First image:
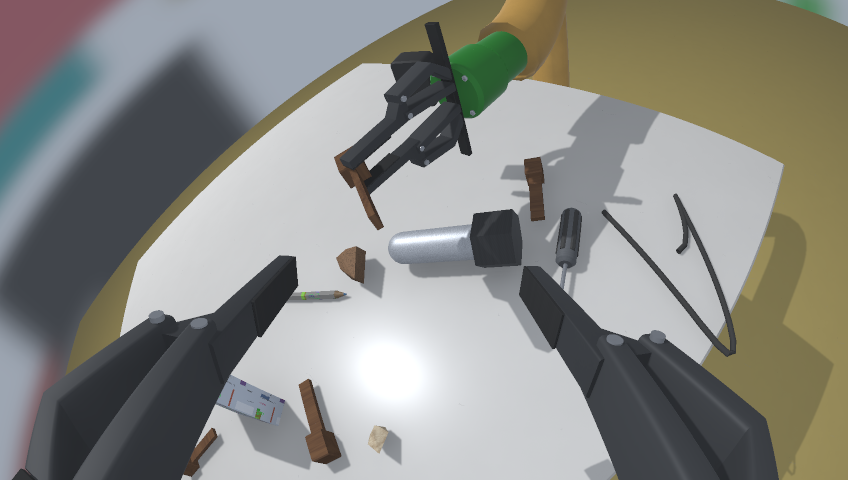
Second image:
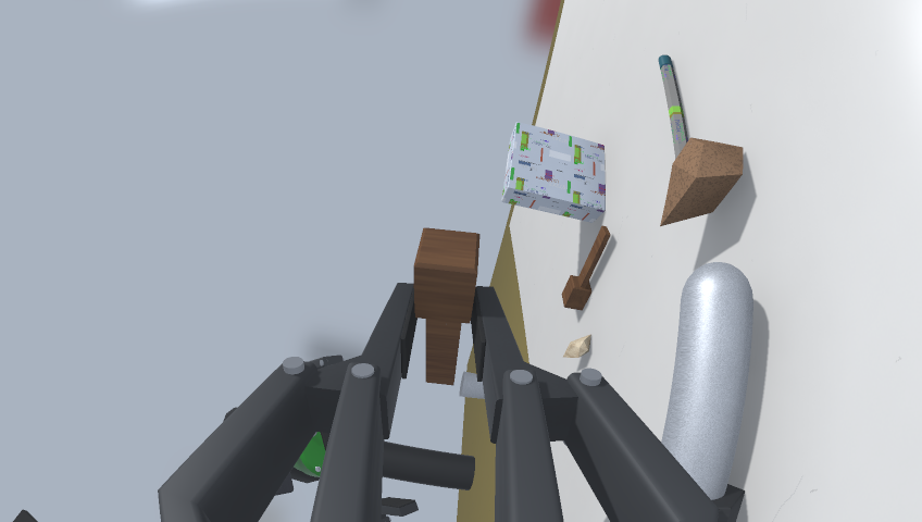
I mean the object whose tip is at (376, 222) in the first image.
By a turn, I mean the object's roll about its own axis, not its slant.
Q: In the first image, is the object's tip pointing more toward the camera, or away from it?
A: toward
